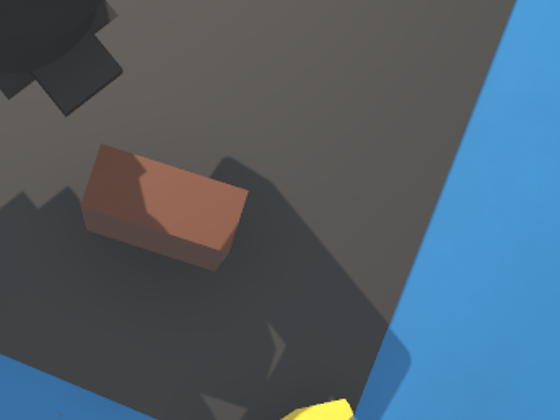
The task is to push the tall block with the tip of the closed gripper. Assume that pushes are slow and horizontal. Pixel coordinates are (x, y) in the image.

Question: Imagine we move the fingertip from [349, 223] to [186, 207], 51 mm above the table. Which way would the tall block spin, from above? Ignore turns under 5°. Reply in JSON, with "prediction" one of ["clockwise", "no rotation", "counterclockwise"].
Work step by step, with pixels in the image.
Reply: In the image, it goes mostly left.
The center of mass is at [161, 211]. Projected to the push's height, it's at [163, 205].
The push's line passes through the center of mass.
Pushing left, through the center of mass, slides it with almost no turn.
Answer: {"prediction": "no rotation"}
